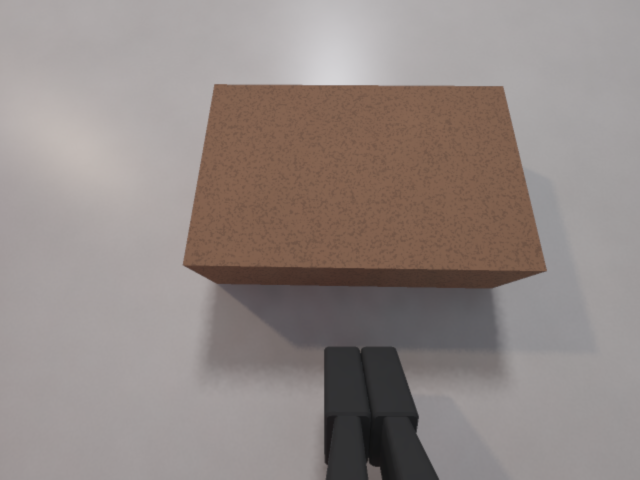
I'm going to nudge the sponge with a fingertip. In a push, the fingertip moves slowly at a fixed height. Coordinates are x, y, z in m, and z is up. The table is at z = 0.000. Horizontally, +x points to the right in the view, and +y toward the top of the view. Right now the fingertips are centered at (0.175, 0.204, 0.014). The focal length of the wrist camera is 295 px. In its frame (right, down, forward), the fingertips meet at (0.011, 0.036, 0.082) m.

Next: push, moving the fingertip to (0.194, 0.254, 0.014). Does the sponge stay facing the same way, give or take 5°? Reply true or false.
false

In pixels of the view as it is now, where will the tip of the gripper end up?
(410, 204)

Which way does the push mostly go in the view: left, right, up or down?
up

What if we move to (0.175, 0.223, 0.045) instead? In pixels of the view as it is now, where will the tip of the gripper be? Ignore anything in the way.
(373, 276)

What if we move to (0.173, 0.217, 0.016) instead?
(351, 319)

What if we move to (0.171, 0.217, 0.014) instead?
(343, 320)

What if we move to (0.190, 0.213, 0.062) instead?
(515, 323)

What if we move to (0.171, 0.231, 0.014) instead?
(343, 272)
